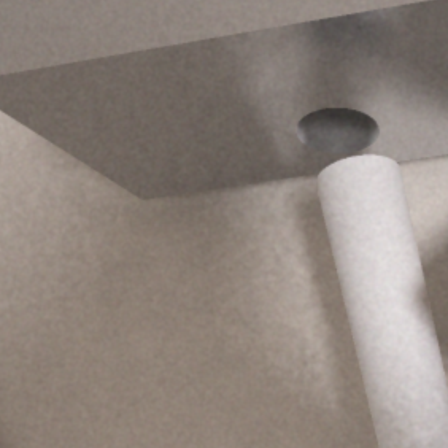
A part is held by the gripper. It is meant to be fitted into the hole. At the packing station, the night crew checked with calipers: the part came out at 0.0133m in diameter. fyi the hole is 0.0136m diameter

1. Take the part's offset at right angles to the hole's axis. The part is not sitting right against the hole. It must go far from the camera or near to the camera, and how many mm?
Far from the camera, by 7.6 mm.
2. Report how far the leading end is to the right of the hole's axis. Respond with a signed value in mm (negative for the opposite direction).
2.3
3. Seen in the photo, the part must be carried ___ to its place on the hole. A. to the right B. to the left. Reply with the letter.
B
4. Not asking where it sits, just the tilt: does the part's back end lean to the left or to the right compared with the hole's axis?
Right
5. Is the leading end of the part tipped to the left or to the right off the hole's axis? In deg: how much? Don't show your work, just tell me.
Left, 6°
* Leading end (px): (358, 178)
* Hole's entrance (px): (338, 132)
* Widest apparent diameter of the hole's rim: 83 px
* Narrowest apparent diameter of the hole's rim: 46 px
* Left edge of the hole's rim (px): (296, 133)
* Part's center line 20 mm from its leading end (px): (388, 309)
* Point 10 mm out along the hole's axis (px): (346, 196)
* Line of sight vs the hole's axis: 63°
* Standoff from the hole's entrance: 10.6 mm
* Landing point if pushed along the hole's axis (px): (349, 104)
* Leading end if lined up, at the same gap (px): (347, 200)
